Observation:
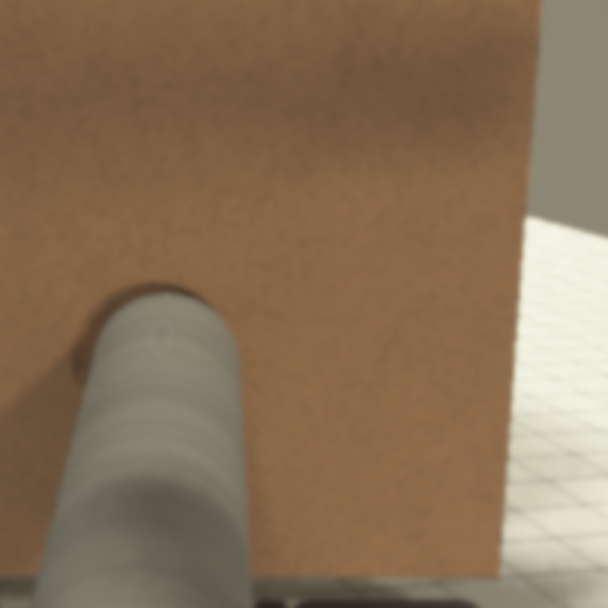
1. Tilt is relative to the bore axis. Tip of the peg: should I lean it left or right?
Left.
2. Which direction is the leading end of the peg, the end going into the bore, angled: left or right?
right
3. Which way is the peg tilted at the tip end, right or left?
Right
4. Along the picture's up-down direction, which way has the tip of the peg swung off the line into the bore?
Upward
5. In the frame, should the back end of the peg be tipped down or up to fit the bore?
up
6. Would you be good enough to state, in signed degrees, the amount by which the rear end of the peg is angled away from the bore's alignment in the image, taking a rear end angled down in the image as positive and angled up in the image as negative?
+5°
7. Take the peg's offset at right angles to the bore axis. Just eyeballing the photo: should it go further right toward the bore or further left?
It should go further left.
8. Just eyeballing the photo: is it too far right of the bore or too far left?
It's too far right.
